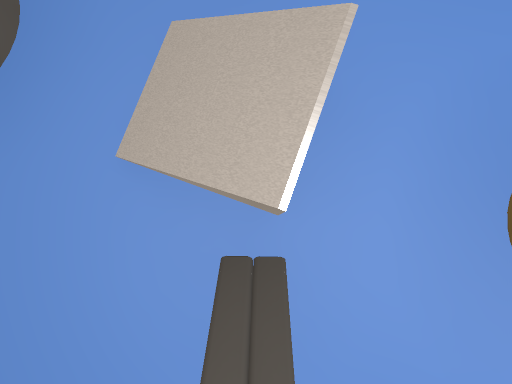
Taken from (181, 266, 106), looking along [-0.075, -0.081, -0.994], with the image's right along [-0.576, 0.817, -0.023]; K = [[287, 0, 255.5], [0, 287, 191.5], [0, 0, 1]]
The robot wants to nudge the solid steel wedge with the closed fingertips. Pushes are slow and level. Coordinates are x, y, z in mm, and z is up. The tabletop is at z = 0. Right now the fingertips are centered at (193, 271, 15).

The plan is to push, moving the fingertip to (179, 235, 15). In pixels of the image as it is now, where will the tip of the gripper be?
(186, 161)

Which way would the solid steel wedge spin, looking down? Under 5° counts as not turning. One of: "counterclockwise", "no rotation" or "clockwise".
clockwise
